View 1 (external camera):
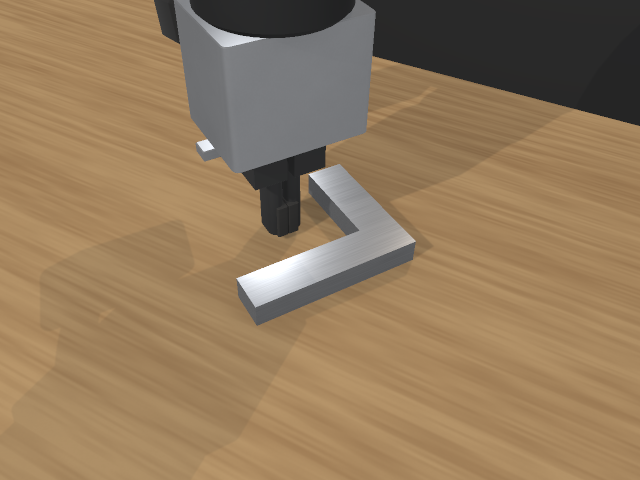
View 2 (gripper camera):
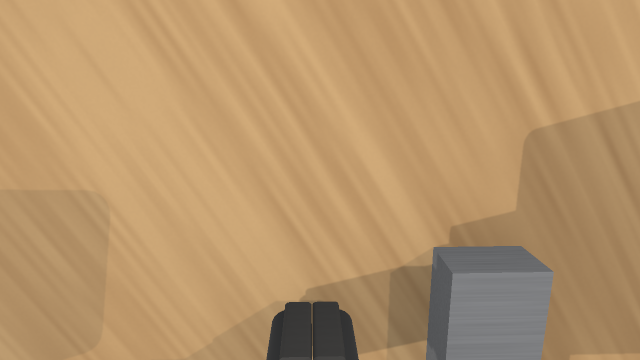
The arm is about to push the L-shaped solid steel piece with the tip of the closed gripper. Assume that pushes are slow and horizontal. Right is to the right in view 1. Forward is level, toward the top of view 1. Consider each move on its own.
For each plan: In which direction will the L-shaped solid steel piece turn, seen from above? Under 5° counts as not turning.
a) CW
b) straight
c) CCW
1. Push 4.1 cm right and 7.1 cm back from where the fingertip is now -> c
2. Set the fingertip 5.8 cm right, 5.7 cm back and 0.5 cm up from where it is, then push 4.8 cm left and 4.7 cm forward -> a
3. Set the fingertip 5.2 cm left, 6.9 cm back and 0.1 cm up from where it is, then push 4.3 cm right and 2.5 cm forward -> b
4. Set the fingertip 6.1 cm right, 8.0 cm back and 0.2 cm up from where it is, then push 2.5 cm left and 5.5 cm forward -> b
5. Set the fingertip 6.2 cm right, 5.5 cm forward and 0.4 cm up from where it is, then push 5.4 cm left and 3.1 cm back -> c
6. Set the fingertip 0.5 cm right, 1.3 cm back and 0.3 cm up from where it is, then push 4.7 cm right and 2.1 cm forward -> a
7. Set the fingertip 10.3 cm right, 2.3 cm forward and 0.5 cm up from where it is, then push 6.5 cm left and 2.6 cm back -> c
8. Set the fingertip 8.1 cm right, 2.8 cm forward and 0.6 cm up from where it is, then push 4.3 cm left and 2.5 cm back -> c
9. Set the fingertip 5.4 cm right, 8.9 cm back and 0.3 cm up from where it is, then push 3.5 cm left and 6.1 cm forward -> a
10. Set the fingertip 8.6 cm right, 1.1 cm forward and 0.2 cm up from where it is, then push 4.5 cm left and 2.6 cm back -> b
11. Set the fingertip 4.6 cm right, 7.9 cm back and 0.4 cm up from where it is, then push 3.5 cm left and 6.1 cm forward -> a
